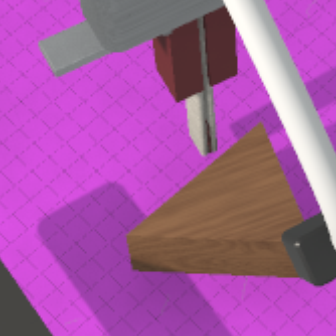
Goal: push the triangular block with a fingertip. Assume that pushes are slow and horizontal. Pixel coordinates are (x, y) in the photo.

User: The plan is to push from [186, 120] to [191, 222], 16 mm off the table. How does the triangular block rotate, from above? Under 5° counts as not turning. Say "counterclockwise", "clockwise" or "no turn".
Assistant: counterclockwise

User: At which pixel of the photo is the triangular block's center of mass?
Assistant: [235, 217]

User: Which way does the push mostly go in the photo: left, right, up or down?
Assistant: down
